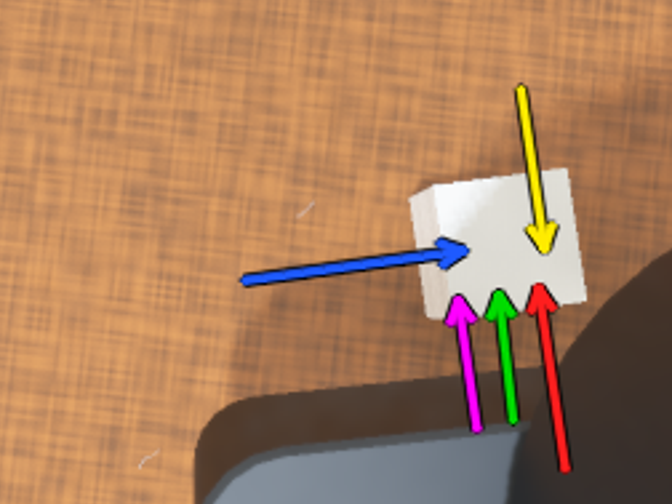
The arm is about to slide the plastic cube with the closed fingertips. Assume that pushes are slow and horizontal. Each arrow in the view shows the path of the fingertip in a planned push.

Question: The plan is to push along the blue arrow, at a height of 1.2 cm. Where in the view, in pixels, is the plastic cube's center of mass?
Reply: [493, 246]

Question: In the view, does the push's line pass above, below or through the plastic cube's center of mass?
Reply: Through it

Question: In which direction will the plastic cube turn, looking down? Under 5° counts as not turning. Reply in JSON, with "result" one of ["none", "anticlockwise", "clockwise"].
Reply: {"result": "none"}
